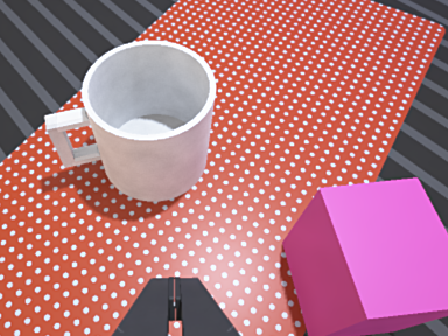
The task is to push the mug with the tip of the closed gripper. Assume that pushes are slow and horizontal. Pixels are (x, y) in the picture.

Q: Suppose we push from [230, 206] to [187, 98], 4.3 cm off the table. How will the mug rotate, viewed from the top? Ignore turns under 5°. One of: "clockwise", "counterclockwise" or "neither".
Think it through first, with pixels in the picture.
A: In the picture, it goes mostly up.
The center of mass is at [145, 131]. Projected to the push's height, it's at [144, 124].
The push's line passes right of the center of mass.
Pushing up, right of the center of mass, turns it counterclockwise.
Answer: counterclockwise
